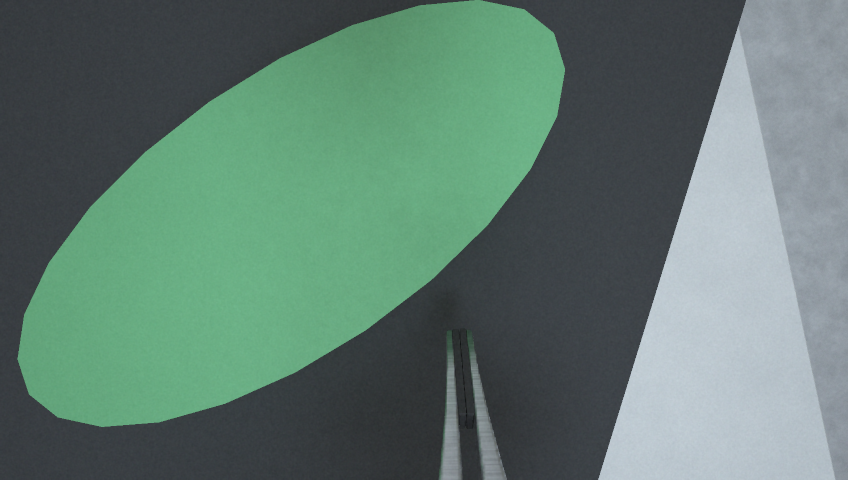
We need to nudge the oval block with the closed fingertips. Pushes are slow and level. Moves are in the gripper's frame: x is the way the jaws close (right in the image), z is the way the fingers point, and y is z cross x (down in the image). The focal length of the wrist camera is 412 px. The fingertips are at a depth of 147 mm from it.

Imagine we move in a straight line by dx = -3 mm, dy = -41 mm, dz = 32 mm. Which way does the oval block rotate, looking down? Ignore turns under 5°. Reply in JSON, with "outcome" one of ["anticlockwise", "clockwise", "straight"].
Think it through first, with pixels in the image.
The push goes from [458, 335] to [447, 190].
In the image, it goes mostly up.
The center of mass is at [306, 218].
The push's line passes right of the center of mass.
Pushing up, right of the center of mass, turns it counterclockwise.
Answer: {"outcome": "anticlockwise"}

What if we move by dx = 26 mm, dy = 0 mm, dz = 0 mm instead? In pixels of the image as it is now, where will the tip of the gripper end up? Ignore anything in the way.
[532, 334]

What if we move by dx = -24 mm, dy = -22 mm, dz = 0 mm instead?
[387, 294]

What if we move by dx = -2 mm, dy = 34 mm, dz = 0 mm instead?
[452, 389]
